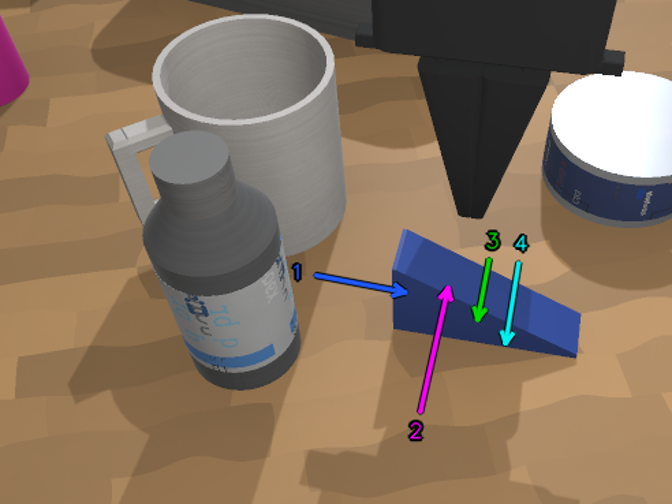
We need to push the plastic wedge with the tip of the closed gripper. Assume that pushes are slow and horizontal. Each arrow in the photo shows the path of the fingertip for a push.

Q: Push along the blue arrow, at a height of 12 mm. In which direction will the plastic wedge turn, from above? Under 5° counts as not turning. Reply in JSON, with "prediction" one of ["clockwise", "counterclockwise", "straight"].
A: {"prediction": "straight"}
